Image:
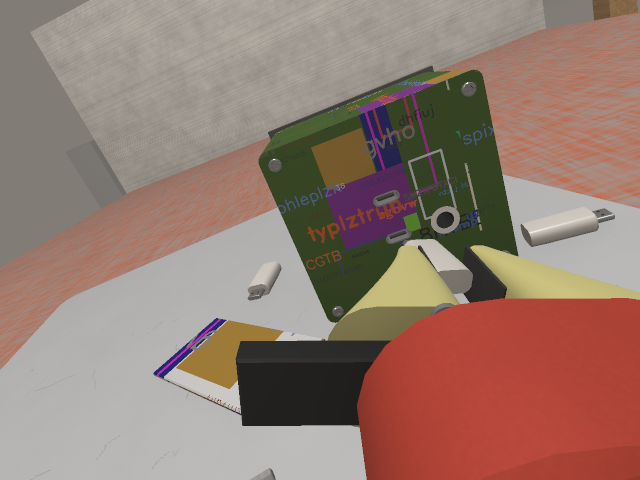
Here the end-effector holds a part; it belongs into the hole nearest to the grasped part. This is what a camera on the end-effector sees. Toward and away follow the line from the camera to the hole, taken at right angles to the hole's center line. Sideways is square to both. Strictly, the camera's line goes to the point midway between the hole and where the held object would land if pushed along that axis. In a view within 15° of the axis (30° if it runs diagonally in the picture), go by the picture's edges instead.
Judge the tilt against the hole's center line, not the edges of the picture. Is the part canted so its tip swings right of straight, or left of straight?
Left
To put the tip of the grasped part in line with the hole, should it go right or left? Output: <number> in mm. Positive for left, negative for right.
3.6
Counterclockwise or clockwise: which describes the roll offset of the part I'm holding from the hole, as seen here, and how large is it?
Clockwise, 21°.
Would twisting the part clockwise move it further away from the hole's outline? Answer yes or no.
Yes
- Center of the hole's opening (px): x=398, y=236
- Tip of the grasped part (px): x=413, y=242
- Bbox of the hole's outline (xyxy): [387, 230, 409, 242]
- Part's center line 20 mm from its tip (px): x=435, y=265
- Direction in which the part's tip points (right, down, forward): [-0.12, -0.36, 0.93]
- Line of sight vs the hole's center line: 25 degrees
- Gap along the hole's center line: 9.4 mm
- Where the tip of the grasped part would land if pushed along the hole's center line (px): x=407, y=233
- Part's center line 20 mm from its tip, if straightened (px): x=428, y=267
